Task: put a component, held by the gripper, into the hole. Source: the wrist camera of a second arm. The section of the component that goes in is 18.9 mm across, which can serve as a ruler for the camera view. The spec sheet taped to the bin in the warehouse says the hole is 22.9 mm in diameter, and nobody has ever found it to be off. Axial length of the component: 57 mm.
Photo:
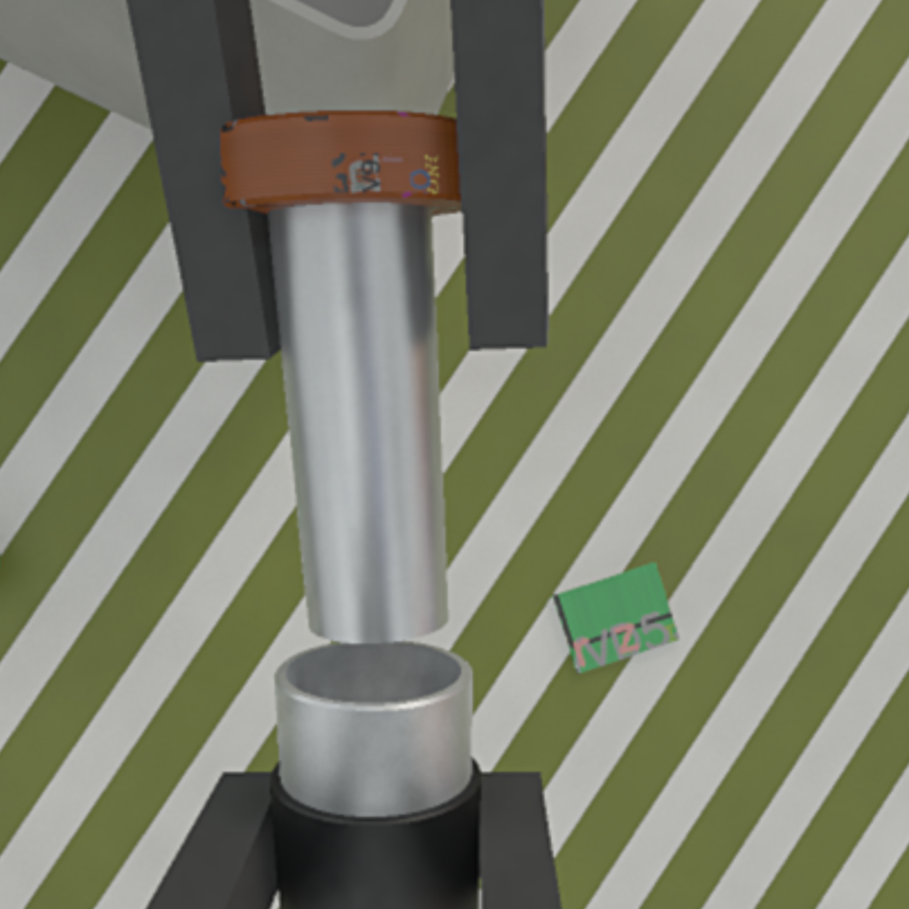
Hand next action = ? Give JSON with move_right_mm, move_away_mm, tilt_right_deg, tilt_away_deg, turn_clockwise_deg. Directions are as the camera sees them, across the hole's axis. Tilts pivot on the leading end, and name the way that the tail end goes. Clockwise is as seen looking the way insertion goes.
{"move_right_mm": -0.8, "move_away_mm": -7.1, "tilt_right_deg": 3, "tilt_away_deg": -1, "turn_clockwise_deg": 0}
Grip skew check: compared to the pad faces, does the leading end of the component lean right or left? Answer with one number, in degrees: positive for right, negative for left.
-1
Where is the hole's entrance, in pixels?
[374, 669]
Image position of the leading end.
[378, 621]
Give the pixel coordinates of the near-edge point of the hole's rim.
[374, 703]
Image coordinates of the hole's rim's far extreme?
[373, 641]
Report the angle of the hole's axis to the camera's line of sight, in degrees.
70 degrees
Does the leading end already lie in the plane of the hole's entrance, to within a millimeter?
No
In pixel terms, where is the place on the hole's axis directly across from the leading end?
[373, 638]
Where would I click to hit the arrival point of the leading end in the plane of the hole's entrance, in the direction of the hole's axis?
[379, 651]
